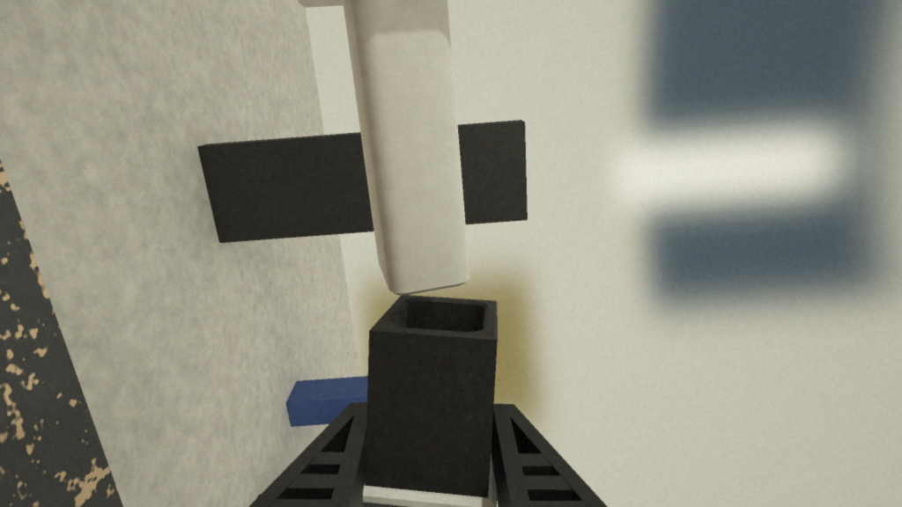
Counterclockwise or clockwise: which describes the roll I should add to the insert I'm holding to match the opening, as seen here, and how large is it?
Clockwise, 19°.
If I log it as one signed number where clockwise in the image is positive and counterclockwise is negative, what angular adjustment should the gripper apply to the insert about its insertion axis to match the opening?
19°
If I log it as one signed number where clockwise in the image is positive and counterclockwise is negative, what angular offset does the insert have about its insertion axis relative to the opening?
-19°
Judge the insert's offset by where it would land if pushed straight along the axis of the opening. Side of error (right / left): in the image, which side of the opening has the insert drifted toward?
Left
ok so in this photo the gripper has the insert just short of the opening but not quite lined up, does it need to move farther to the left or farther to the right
farther to the right
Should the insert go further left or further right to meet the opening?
right
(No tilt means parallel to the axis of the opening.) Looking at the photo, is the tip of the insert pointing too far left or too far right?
It's pointing too far right.
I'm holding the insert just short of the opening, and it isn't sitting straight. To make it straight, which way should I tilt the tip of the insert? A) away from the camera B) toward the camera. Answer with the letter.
B
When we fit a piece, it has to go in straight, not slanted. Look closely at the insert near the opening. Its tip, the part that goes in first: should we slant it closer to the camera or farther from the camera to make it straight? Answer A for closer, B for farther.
A
